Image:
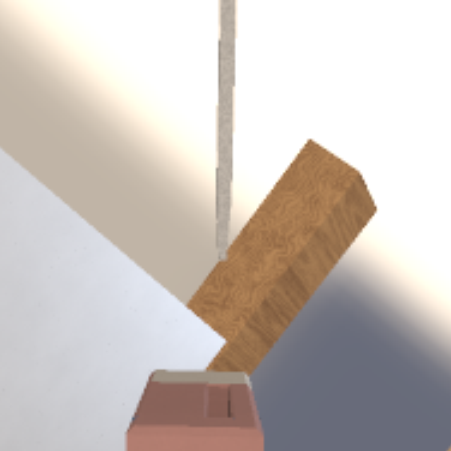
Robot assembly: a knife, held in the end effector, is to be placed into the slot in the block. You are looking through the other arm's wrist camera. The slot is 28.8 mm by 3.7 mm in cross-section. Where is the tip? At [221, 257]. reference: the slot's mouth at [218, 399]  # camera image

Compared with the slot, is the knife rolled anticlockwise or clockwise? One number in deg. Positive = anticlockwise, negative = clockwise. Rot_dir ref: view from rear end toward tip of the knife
0
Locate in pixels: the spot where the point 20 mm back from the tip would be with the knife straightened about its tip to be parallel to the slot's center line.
[224, 112]
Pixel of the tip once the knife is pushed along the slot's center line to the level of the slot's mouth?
[218, 399]
